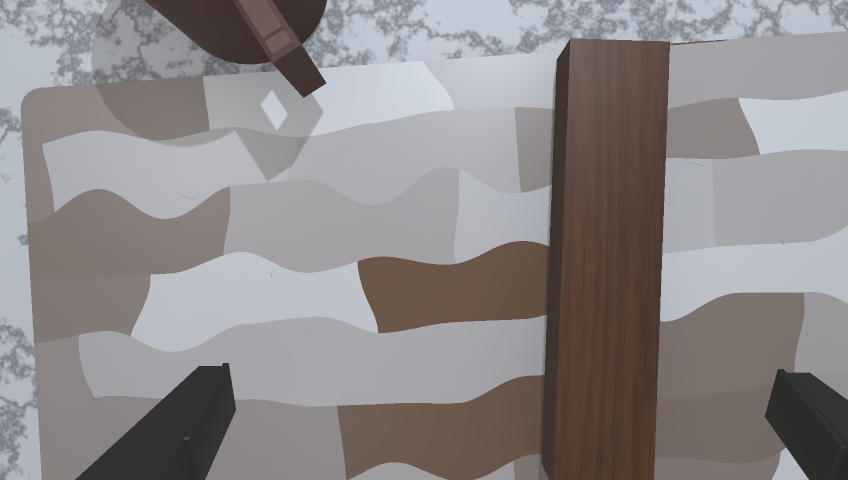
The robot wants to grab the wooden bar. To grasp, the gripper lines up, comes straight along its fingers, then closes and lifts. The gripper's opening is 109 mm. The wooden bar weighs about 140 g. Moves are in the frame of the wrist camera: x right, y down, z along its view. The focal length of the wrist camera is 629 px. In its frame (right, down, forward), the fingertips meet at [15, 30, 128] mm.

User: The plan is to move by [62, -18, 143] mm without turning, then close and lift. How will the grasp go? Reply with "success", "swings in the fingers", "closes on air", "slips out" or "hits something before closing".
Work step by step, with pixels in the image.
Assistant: Open fingertips: [477, 267] and [732, 269]
Their height above the table: 21 mm
Way in: clear.
The fingers overlap it by 13 mm from their tips.
Width at the pads: 41 mm
Once gripped, the pads press on it head-on.
Weight: about 140 g
Center of mass: [602, 263]
The pads can hold that.
Answer: success
